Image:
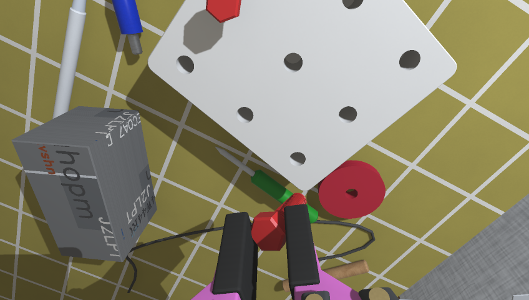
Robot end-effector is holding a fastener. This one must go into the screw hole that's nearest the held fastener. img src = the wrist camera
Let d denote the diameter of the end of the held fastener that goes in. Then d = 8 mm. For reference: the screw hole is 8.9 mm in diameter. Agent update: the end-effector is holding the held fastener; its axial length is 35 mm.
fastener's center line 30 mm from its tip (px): [271, 229]
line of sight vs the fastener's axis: 29°
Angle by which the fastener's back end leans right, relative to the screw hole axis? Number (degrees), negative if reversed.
-20
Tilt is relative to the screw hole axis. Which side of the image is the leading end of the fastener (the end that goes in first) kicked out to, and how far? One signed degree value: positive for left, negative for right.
-20°
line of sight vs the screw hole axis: 31°
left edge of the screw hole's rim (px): [289, 159]
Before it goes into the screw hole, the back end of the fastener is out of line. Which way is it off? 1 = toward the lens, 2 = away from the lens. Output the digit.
1
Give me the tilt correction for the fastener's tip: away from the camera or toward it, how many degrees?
Toward the camera, 17°
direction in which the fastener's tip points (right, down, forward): [0.44, -0.17, 0.88]
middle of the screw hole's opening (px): [297, 159]
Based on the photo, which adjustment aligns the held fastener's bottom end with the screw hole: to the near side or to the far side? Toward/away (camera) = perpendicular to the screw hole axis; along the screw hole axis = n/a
near side
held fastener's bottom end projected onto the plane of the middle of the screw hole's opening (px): [298, 166]
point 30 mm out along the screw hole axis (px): [297, 193]
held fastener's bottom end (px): [298, 200]
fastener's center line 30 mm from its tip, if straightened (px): [299, 253]
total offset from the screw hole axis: 5 mm
